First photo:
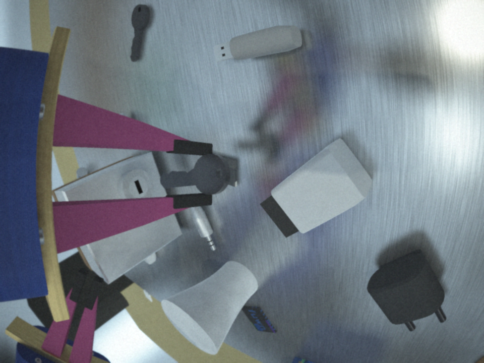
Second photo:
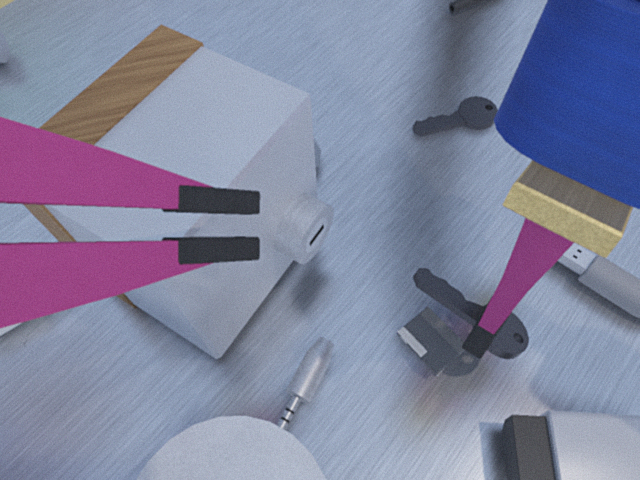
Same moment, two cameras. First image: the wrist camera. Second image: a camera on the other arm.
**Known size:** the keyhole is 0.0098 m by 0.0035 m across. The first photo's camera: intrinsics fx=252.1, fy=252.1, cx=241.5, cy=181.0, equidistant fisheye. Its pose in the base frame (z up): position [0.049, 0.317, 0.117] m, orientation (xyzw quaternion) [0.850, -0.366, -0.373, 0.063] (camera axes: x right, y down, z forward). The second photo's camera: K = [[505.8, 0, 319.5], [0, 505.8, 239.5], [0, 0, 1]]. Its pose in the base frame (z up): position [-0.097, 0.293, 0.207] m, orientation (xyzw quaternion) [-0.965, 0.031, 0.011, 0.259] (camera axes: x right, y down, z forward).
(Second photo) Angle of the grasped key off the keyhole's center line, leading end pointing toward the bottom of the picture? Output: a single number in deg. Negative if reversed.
-7
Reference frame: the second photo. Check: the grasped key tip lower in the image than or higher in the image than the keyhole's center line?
higher
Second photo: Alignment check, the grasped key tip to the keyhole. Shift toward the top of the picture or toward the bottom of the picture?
down
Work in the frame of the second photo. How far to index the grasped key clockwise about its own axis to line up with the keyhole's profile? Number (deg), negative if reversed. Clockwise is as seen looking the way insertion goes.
-22
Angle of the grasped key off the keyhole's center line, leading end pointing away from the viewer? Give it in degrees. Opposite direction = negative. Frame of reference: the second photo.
-9
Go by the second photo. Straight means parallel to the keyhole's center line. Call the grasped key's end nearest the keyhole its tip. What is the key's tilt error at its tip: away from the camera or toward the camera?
The tip is off by 9° toward the camera.
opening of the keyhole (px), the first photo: [138, 187]
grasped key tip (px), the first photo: [161, 180]
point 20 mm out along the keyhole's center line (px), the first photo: [152, 186]
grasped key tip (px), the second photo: [415, 272]
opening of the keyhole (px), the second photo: [316, 235]
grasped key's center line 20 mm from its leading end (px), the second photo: [463, 305]
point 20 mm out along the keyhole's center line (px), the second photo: [362, 259]
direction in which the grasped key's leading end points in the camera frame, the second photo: [-0.81, -0.57, 0.13]
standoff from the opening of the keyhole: 39 mm
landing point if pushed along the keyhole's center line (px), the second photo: [322, 223]
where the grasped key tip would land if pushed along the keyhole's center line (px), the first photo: [133, 183]
